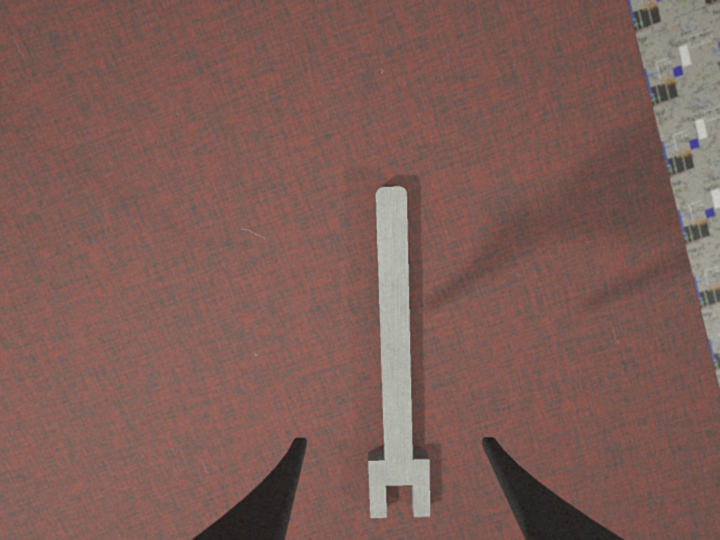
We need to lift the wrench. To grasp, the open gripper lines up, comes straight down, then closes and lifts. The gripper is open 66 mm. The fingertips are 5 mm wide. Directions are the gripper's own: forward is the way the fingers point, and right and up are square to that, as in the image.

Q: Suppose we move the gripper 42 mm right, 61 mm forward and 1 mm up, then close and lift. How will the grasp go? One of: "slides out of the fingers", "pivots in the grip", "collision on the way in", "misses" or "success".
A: collision on the way in

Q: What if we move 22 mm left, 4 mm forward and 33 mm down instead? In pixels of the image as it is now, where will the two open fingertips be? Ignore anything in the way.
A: [255, 511] and [420, 512]

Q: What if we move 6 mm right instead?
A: [322, 442] and [497, 441]

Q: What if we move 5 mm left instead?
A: [292, 442] and [467, 442]
